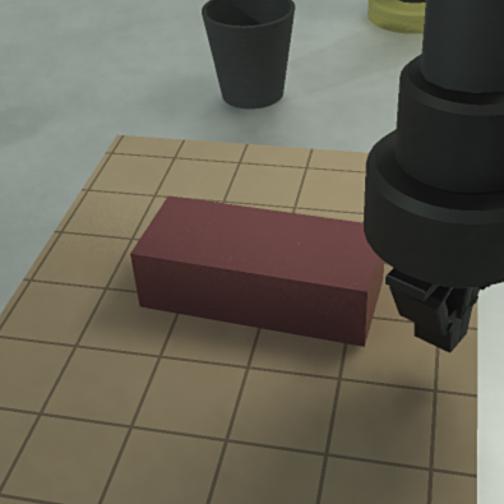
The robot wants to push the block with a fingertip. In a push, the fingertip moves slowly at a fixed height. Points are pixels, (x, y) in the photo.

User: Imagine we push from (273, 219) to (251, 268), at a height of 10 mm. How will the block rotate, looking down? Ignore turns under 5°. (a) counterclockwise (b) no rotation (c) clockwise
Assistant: a
